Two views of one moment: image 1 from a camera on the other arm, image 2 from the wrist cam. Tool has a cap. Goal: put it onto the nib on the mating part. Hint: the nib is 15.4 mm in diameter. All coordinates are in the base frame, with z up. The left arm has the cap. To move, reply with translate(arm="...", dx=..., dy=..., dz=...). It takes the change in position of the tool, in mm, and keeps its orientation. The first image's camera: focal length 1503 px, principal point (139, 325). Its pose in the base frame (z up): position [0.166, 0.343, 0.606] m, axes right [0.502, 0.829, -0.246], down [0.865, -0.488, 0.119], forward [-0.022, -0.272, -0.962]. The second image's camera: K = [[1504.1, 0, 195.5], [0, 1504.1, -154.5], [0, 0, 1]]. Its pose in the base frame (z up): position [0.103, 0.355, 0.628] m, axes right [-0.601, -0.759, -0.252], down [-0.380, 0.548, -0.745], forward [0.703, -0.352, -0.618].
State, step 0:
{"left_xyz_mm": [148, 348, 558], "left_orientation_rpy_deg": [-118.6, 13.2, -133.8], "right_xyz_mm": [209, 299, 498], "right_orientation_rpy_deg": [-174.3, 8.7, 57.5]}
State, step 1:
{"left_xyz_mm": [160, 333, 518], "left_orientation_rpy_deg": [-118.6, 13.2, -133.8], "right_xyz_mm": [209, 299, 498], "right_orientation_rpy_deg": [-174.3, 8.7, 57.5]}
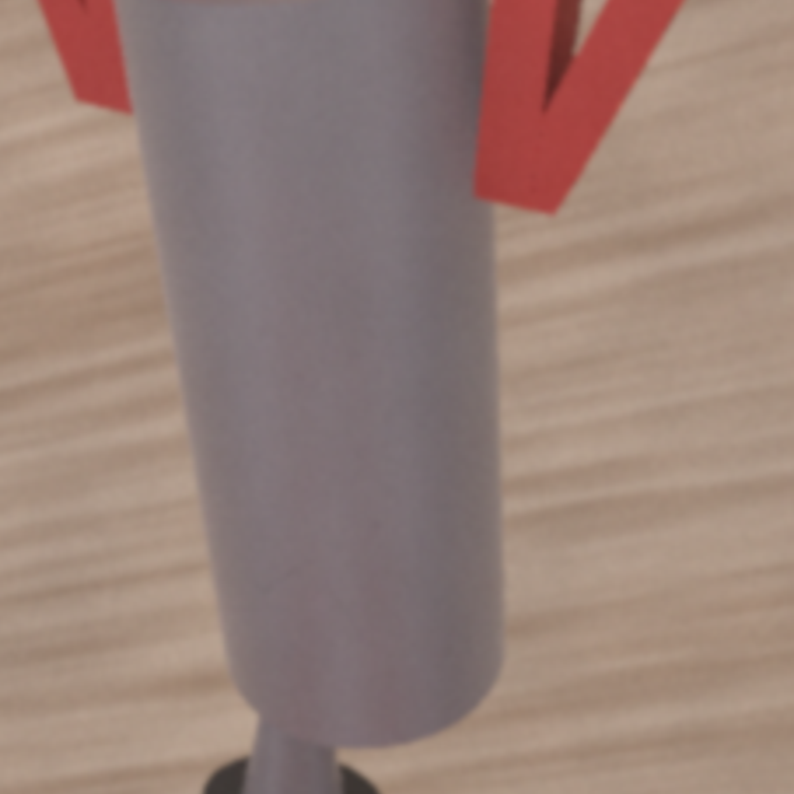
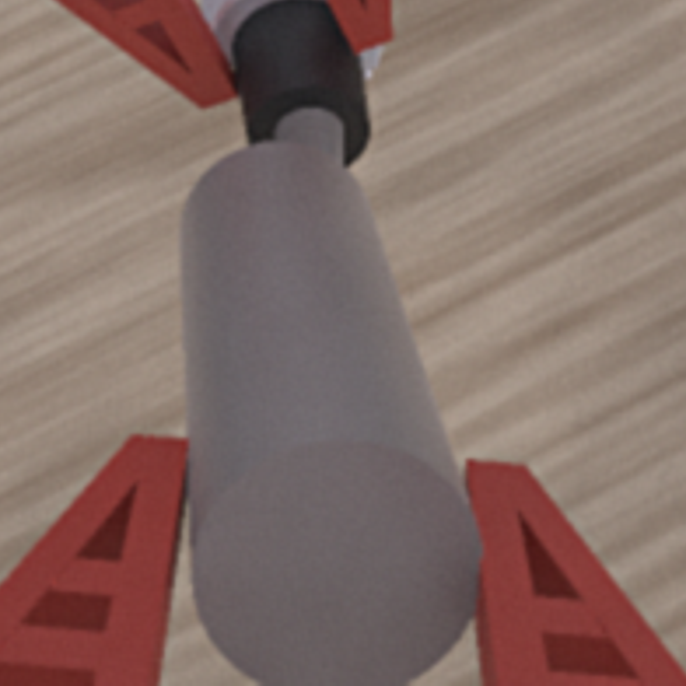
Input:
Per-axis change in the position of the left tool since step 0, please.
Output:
[12, -15, -40]
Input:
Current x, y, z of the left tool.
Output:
[160, 333, 518]
